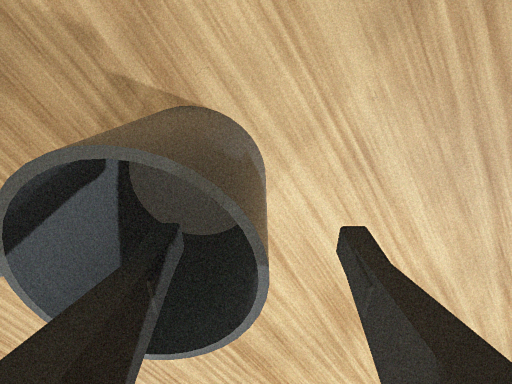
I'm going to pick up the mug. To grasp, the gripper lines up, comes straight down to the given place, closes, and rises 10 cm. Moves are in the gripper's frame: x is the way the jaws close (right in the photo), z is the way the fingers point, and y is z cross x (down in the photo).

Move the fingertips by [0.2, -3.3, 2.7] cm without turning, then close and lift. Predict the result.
A finger hits the mug on the way in.

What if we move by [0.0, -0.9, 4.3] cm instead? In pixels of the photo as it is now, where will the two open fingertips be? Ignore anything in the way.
[206, 169] and [315, 171]

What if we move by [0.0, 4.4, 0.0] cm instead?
[195, 323] and [322, 326]

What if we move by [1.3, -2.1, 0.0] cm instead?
[216, 182] and [389, 184]

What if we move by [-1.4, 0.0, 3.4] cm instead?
[174, 193] and [287, 194]
